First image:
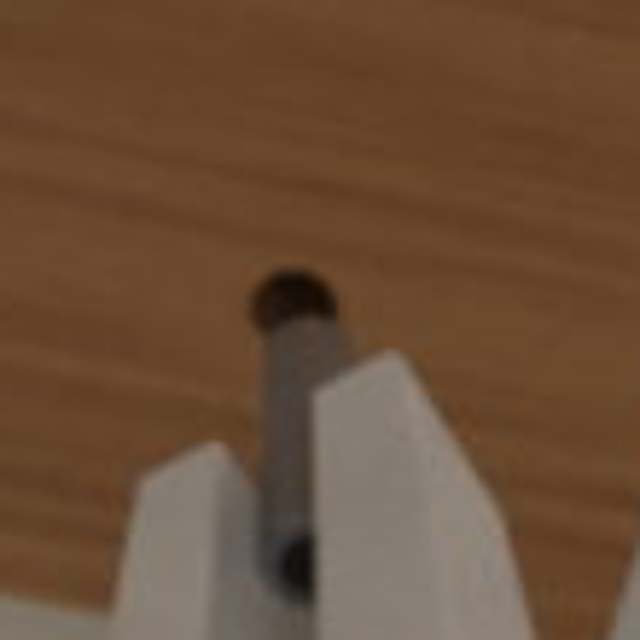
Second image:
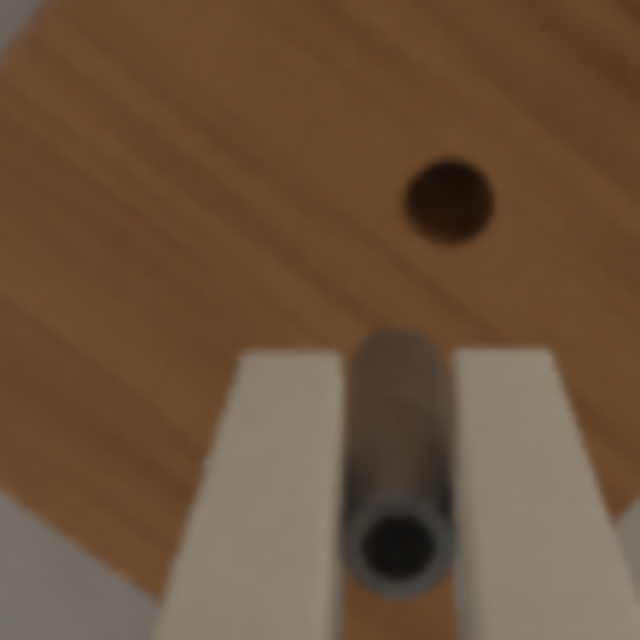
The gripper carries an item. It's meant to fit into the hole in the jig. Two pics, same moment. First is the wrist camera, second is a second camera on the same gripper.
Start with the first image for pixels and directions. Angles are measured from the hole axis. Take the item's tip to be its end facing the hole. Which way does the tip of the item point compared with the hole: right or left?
Left
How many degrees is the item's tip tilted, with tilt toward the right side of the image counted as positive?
-3.9°
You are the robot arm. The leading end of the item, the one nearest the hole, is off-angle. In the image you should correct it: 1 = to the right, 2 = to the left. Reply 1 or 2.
1
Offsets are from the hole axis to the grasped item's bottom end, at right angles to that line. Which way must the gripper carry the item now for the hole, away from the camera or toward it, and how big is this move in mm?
Away from the camera, 8 mm.
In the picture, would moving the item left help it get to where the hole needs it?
Yes
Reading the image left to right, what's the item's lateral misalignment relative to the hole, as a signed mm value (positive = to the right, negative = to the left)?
+2 mm
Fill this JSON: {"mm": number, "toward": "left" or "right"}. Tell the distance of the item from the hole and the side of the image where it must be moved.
{"mm": 2, "toward": "left"}
